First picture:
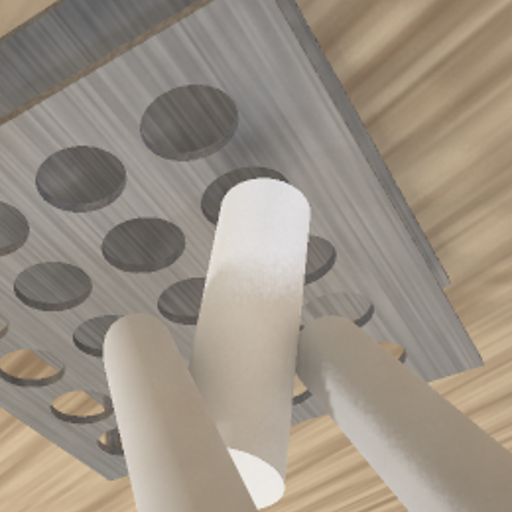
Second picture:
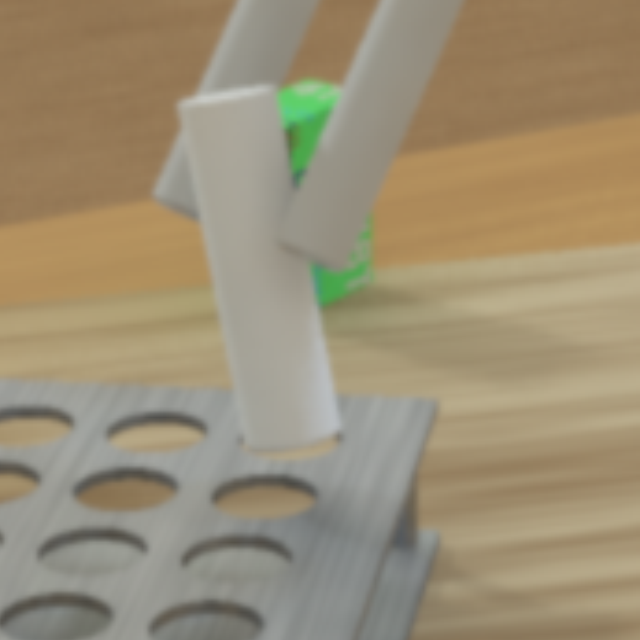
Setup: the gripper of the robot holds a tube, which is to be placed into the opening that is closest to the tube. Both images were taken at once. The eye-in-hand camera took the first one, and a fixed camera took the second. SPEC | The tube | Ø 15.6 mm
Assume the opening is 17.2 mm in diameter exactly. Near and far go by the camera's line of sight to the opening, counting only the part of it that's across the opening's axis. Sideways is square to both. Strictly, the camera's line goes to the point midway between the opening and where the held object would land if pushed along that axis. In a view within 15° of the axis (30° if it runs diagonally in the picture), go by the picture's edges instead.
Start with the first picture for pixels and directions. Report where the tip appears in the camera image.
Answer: [265, 208]

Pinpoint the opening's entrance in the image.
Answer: [246, 199]

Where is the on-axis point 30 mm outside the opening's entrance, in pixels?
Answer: [274, 325]

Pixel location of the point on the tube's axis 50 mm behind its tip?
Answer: [230, 440]

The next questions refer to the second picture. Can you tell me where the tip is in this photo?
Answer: [293, 441]

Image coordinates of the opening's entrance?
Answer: [264, 496]

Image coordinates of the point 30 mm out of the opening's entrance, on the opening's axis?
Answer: [257, 323]

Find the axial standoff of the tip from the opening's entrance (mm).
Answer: 8 mm

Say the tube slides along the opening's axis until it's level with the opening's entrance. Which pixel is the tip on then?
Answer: [295, 487]

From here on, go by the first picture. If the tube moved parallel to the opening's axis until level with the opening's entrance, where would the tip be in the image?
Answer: [257, 177]

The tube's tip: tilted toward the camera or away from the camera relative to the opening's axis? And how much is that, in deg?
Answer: away, 8 degrees

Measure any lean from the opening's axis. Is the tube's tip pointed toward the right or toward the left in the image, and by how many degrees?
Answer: Toward the right, 14°

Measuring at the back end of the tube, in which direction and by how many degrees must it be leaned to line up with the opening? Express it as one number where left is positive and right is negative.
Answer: -14°

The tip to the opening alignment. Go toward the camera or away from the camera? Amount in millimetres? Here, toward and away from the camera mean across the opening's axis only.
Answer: away, 5 mm

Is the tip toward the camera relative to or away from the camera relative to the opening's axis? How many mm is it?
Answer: toward, 5 mm

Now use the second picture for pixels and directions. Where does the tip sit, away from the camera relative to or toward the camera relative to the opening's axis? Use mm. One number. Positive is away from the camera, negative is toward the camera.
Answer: 3

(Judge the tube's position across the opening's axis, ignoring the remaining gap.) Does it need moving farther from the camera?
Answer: No.

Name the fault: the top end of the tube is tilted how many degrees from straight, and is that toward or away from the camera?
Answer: 14 degrees away from the camera
